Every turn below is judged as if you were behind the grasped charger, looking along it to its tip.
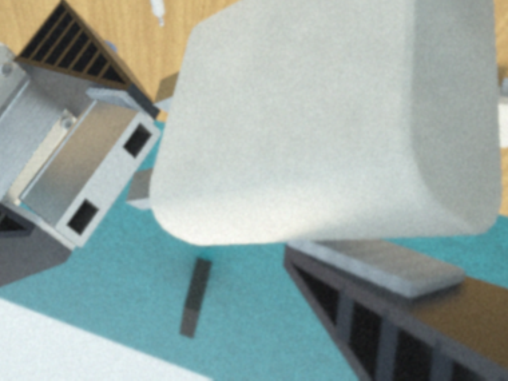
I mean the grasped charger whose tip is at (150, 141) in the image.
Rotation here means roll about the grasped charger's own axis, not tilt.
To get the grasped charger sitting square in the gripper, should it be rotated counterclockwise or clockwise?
Counterclockwise
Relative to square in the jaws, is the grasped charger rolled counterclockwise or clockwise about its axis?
Clockwise
